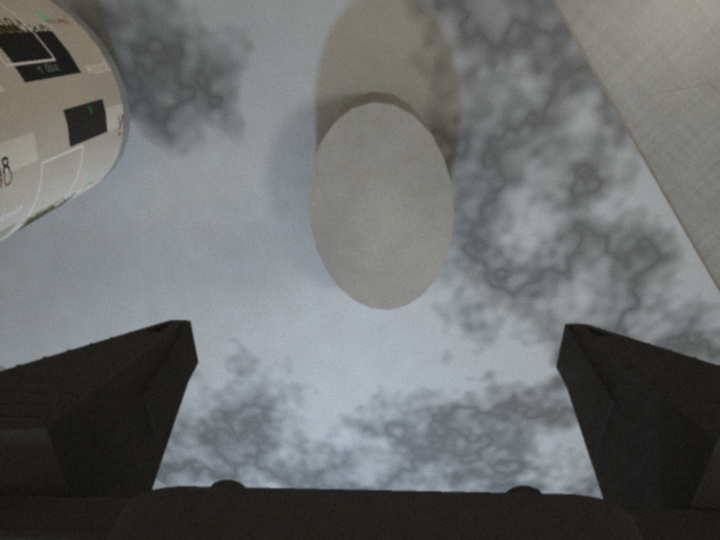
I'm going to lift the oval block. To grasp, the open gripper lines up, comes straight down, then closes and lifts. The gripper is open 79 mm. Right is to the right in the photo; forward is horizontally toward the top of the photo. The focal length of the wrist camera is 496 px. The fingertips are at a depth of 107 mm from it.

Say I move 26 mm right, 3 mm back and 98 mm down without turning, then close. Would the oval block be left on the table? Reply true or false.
true

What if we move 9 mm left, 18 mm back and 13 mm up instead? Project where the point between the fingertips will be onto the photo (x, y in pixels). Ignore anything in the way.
[333, 450]

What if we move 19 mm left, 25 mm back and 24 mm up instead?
[274, 515]
